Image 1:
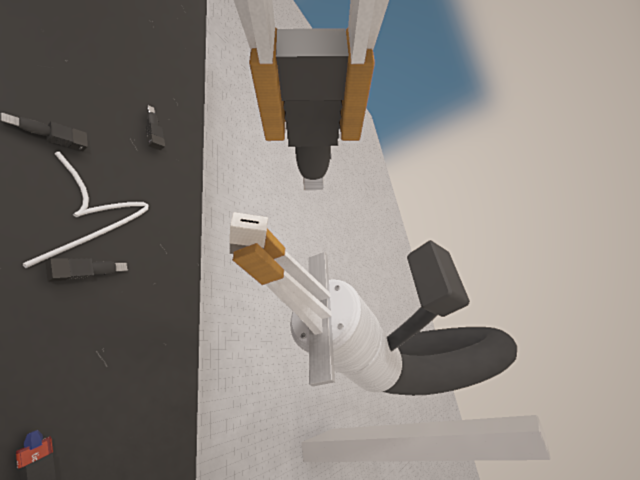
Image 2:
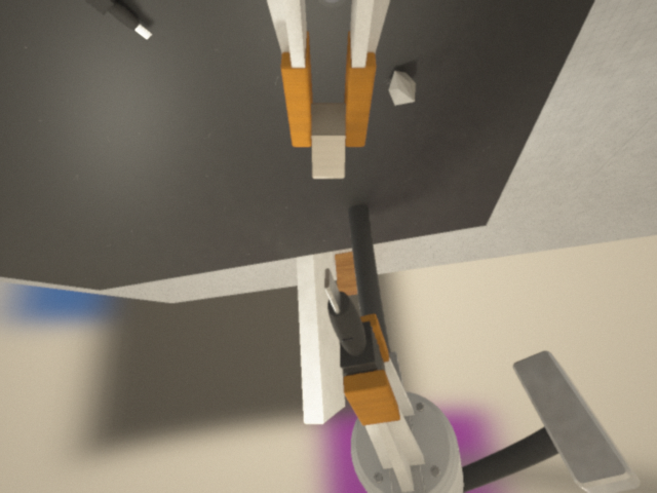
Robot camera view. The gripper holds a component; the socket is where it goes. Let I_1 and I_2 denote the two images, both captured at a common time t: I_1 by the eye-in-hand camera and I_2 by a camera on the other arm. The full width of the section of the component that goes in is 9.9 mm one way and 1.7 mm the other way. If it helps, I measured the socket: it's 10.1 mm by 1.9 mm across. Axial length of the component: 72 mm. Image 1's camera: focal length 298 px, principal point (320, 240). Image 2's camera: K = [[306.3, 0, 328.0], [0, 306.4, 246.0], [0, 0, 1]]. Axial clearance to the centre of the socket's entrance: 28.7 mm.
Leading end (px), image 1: (313, 188)
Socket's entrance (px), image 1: (249, 221)
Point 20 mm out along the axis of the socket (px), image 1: (252, 193)
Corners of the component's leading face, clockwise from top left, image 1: (304, 187), (322, 187), (322, 190), (304, 190)
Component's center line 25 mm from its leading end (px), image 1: (313, 155)
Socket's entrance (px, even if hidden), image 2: (328, 172)
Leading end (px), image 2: (326, 277)
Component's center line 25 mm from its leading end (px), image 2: (347, 323)
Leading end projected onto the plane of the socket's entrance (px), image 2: (326, 192)
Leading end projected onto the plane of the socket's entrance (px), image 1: (302, 228)

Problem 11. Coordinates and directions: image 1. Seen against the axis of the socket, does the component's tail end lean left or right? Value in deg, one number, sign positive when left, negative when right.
11

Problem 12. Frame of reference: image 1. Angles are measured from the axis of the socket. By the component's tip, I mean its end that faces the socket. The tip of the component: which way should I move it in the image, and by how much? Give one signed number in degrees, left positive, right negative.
11°

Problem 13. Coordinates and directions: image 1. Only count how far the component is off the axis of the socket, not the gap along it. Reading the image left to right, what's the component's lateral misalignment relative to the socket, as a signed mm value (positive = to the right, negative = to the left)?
+29.5 mm

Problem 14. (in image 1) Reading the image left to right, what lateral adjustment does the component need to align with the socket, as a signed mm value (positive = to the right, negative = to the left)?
-29.5 mm

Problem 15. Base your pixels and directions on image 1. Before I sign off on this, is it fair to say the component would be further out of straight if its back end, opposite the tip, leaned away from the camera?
No

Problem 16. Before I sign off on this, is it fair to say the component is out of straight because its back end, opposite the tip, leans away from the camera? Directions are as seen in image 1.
No

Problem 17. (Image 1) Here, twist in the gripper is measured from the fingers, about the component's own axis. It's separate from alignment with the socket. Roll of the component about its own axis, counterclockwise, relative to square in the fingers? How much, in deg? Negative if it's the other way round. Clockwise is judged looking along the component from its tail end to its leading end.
1
